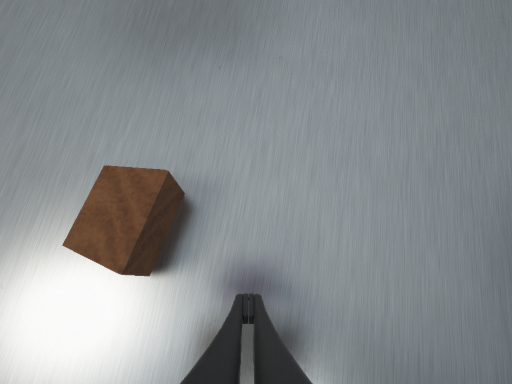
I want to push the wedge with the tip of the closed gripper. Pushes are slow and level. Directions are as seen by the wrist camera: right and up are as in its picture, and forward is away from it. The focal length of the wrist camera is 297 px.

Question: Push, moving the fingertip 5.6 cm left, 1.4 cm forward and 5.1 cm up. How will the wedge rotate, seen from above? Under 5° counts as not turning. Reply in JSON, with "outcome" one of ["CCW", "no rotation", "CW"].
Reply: {"outcome": "CCW"}

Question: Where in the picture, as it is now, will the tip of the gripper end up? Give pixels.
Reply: (133, 182)

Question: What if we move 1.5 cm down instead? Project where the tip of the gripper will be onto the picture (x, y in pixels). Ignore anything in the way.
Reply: (248, 332)

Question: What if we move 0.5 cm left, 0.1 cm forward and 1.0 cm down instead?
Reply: (237, 320)

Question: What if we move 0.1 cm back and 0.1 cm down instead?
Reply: (248, 300)

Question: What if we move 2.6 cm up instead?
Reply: (248, 236)
